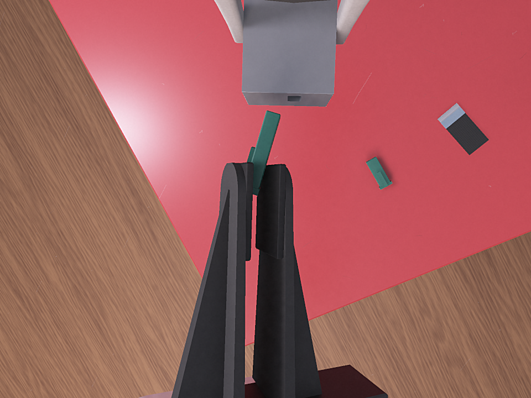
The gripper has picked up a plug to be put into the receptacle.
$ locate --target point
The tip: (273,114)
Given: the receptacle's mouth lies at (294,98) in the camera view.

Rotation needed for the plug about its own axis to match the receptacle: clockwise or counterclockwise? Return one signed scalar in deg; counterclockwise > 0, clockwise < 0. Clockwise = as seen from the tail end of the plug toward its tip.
+2
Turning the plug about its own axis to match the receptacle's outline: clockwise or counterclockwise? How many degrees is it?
Counterclockwise, 2°
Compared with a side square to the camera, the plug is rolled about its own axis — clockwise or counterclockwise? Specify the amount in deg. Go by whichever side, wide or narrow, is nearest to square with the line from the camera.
Counterclockwise, 2°
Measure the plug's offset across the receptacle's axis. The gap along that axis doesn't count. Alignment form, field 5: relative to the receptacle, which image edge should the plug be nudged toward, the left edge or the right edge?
Right edge
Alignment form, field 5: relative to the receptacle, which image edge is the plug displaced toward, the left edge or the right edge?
Left edge
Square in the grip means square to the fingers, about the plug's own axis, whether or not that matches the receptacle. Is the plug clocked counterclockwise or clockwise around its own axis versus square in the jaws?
Counterclockwise
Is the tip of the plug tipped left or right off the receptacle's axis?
Right
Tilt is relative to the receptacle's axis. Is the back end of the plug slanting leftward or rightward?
It slants leftward.
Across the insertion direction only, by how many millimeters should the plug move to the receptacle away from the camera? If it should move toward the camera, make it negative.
+17.4 mm
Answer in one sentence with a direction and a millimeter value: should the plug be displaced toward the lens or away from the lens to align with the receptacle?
It should be displaced 17.4 mm away from the lens.
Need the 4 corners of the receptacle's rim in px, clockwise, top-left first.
(287,95), (301,96), (300,101), (287,101)
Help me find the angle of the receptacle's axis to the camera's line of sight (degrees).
78°
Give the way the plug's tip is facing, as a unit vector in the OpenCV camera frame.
[0.29, -0.95, -0.07]
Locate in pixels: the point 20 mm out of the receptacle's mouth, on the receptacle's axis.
(292,156)
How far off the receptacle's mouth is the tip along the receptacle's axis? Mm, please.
8.4 mm
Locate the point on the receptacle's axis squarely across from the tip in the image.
(293,122)
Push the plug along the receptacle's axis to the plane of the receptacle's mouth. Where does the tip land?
(274,86)
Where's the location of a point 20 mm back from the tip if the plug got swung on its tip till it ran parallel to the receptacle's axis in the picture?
(271,179)
